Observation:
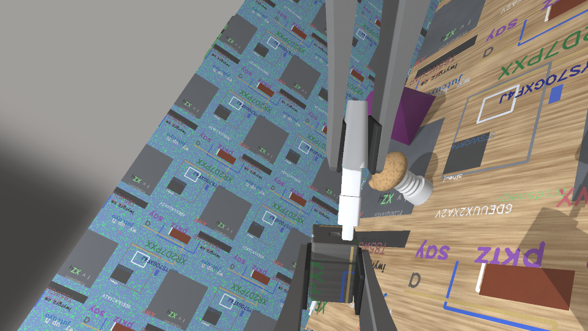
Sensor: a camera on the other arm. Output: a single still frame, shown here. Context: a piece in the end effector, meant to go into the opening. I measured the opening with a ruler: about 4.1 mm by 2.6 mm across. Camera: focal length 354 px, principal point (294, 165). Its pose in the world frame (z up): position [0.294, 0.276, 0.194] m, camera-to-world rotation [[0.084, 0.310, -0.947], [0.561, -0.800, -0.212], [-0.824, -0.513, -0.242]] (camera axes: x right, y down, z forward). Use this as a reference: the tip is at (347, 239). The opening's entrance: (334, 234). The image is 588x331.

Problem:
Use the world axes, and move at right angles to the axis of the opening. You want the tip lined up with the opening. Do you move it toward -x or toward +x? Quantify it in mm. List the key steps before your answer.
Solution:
Move to the right ≈ -4.6 mm, along [0.25, 0.51, -0.82]
Move further from the camera ≈ 3.9 mm, along [-0.97, 0.13, -0.21]
x: -4.6 × 0.25 + 3.9 × -0.97 = -4.9 mm
Final answer: 4.9 mm -x
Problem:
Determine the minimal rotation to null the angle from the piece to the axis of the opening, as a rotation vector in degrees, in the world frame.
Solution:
[1, 4, -7]
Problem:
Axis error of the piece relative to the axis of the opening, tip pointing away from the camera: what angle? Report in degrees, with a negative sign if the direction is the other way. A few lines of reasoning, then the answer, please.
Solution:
If it were straight, the piece would be seen about 61° from end-on
It's seen about 69° from end-on
Its tail end leans 69 - 61 = 8° further from the camera, so its tip points nearer to the camera
Final answer: -8
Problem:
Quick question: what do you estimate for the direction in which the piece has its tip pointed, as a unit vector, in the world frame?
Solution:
[0.14, -0.85, -0.51]
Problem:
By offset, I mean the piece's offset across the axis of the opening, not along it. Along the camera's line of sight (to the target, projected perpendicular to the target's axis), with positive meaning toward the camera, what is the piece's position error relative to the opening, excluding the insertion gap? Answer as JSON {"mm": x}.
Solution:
{"mm": 3.9}
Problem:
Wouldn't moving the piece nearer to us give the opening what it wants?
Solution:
No
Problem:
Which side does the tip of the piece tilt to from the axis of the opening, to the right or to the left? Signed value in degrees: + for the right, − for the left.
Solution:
1
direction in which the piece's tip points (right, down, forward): [-0.05, 0.98, 0.17]
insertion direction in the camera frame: [-0.04, 0.95, 0.31]
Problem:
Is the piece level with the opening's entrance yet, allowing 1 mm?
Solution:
yes
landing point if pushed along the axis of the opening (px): (347, 241)
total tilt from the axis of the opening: 8°
